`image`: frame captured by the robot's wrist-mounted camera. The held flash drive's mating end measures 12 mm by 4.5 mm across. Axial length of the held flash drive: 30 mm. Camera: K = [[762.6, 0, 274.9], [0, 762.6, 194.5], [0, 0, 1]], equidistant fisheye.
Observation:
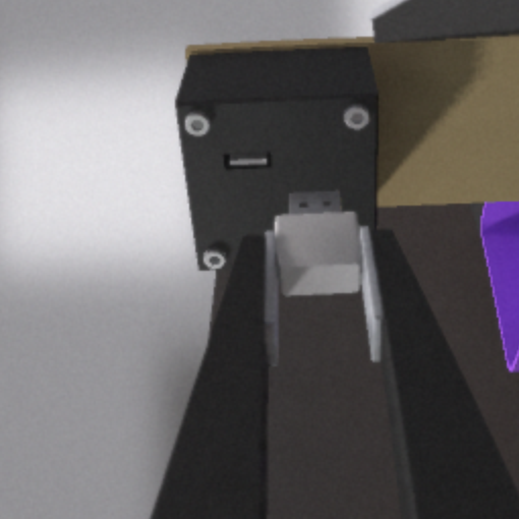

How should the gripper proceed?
Shift the held flash drive 1.7 cm to the left and 0.1 cm further from the camera. Then guide it straight in.
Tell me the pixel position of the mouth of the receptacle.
[247, 160]
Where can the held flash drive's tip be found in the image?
[314, 199]
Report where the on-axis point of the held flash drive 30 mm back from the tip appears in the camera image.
[320, 278]
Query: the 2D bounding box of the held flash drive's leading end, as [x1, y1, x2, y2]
[288, 190, 339, 208]
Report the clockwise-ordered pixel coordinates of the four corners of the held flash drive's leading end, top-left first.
[288, 192], [339, 190], [339, 205], [289, 208]
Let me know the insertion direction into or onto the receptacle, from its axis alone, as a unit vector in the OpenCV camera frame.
[0.02, -0.54, 0.84]
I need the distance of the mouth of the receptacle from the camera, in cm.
19.7 cm
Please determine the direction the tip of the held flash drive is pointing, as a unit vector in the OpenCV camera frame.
[0.00, -0.54, 0.84]
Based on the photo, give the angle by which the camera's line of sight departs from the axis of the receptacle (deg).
30°
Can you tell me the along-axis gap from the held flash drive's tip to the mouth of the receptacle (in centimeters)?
1.8 cm
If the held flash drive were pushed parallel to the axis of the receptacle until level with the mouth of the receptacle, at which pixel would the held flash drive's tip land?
[312, 160]
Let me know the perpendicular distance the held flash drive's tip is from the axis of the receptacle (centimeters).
1.7 cm
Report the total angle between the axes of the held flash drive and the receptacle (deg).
1°
